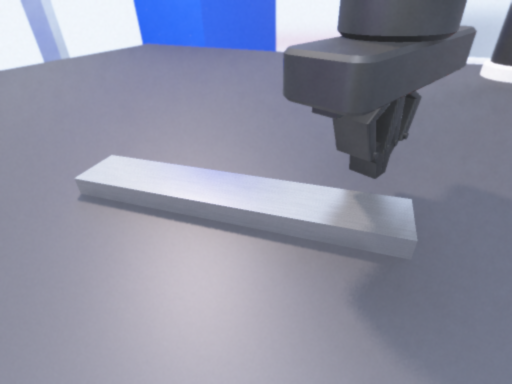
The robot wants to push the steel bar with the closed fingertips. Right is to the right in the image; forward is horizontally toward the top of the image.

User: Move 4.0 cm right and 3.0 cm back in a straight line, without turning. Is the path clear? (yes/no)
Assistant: yes
